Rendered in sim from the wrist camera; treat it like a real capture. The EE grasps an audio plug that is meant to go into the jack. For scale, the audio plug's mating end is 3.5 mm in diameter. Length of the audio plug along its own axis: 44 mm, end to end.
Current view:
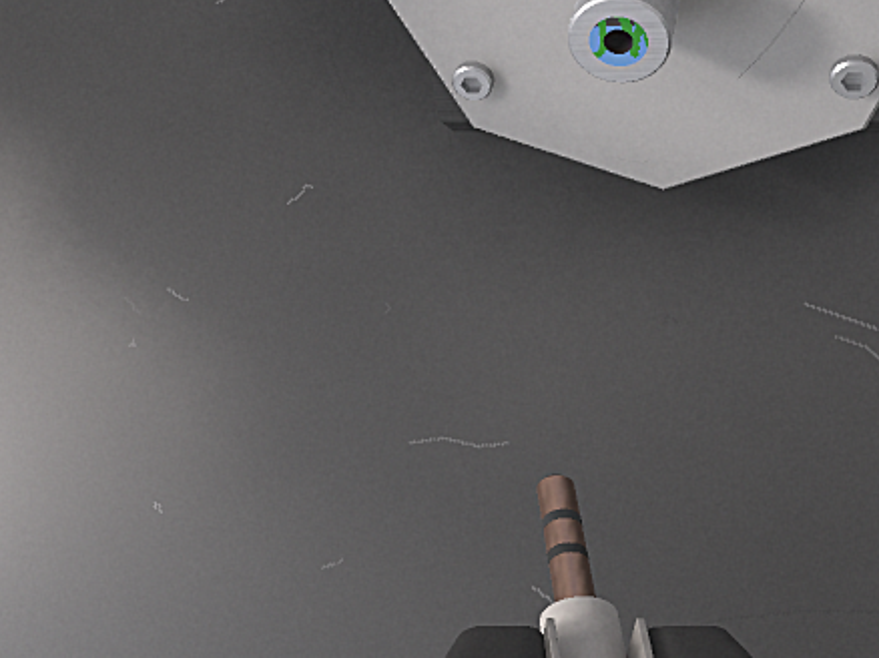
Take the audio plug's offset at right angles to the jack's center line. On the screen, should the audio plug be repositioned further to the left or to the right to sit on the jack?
It should be repositioned further to the left.
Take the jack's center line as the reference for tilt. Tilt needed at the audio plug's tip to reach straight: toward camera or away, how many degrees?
Toward, 1.8°
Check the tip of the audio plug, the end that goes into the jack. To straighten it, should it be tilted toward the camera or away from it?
Toward the camera
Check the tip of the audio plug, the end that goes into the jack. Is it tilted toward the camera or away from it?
Away from it
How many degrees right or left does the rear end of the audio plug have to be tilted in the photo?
17.9° left.
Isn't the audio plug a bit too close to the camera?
No
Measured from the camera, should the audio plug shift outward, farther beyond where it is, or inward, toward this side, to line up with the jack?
Inward
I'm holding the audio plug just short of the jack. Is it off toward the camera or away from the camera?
It's off away from the camera.
